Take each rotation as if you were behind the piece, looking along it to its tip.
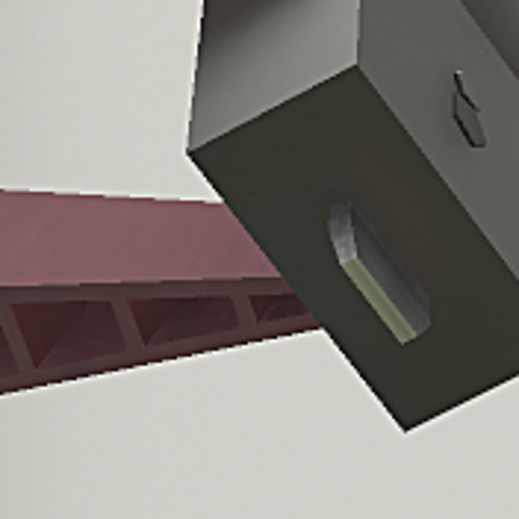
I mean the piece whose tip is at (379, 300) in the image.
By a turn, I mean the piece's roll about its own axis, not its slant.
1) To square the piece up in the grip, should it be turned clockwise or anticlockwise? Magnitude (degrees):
Anticlockwise, 16 degrees
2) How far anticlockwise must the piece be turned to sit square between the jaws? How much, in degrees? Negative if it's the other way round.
16
